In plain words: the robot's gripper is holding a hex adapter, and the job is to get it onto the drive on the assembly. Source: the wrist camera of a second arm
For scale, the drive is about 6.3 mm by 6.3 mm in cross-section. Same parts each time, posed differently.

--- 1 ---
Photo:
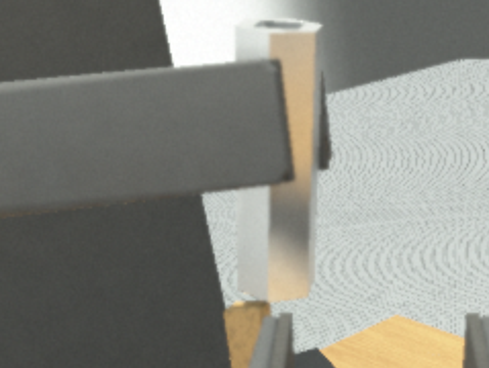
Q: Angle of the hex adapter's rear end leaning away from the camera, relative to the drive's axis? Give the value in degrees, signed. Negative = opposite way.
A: -14.4
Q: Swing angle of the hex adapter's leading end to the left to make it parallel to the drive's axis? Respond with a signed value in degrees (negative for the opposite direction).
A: -7.0
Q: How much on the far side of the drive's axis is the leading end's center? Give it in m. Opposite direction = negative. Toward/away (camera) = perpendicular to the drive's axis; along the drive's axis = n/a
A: 0.0017
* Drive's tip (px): (246, 304)
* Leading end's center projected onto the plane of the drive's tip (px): (278, 298)

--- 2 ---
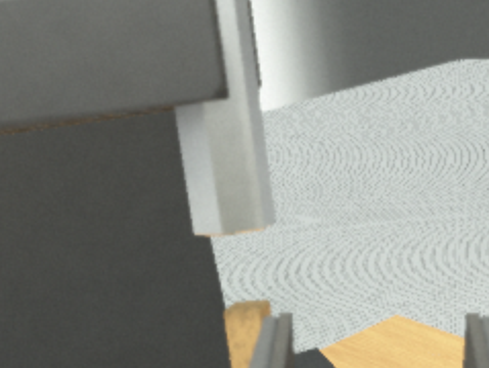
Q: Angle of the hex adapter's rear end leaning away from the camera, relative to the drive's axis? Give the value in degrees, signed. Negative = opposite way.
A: 0.0
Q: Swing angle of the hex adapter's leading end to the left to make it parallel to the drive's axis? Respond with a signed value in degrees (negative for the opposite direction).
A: 0.0
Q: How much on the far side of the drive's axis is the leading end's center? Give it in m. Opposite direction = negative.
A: 0.0000
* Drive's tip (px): (246, 304)
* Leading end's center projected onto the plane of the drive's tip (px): (246, 304)

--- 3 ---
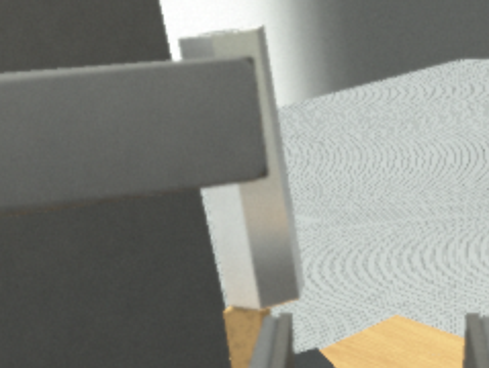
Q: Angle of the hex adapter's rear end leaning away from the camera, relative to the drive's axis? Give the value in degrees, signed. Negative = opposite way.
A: -7.8
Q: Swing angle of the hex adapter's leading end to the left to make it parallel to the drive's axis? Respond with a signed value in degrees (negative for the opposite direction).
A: 2.1
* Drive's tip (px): (246, 304)
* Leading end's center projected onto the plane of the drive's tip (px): (268, 302)

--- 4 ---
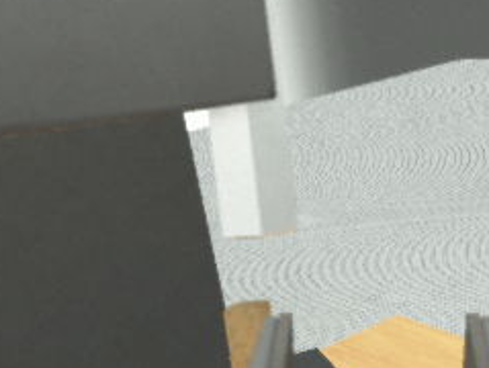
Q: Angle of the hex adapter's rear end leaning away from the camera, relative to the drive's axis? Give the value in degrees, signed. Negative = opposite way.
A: -0.9
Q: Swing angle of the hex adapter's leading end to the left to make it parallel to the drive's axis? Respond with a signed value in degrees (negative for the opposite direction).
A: -1.0
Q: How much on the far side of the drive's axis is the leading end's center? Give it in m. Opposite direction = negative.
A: -0.0014
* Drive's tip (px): (246, 304)
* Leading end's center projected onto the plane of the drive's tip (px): (270, 303)

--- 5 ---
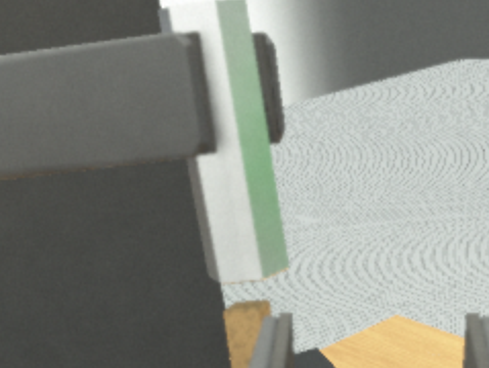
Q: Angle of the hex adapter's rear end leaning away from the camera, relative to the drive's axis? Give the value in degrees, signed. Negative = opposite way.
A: -3.3
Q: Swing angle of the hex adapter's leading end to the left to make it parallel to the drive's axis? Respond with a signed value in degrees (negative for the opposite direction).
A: 1.9
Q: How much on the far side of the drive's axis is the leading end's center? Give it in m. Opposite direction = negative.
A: -0.0004
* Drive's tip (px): (246, 304)
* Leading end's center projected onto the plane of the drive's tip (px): (253, 304)

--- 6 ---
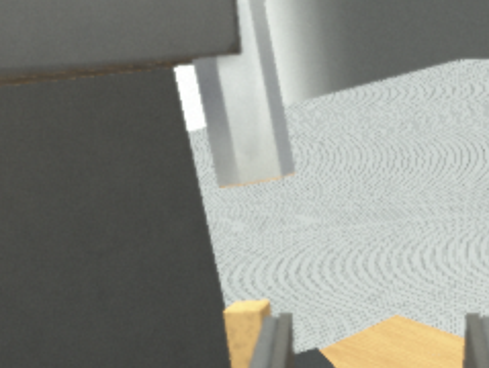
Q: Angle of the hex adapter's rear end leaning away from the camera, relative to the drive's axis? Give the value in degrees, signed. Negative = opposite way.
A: 2.0
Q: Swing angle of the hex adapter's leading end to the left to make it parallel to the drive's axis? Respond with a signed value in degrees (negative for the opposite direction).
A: 3.4
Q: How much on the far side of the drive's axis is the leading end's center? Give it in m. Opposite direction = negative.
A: 0.0091
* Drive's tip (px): (246, 304)
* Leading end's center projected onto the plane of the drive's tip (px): (272, 290)
